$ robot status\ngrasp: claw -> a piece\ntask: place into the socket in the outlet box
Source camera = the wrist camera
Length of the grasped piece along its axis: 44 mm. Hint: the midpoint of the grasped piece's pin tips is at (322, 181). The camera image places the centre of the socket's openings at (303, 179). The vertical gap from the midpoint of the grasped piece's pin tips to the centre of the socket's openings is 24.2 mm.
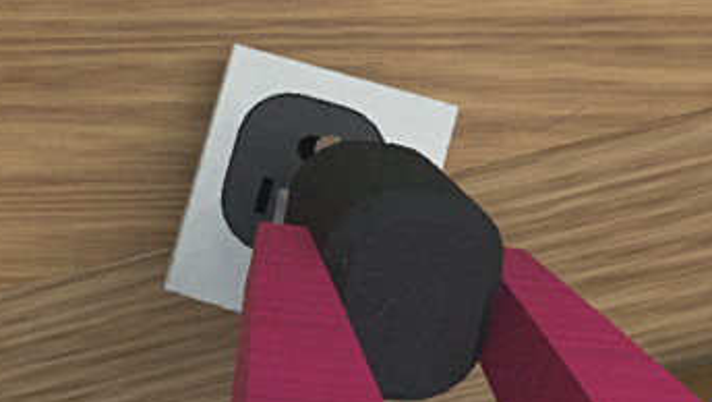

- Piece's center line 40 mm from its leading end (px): (401, 293)
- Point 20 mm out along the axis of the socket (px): (318, 180)
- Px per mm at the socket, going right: 5.3
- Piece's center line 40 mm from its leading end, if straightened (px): (368, 186)
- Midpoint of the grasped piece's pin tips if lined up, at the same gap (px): (322, 181)
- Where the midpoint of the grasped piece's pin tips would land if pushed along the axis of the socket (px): (303, 179)

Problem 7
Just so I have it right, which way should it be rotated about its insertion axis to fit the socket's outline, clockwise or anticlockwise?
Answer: Clockwise

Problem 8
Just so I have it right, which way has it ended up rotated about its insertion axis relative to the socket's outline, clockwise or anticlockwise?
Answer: Anticlockwise

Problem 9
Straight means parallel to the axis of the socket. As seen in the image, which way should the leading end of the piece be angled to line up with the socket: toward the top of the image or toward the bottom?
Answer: bottom

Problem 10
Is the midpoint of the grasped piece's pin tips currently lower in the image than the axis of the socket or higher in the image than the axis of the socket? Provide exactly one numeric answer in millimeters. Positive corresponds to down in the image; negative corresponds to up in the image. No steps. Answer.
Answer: 0

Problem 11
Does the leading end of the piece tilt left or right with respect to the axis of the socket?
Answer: Left

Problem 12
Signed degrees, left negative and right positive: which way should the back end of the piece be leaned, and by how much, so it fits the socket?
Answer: -6.1°
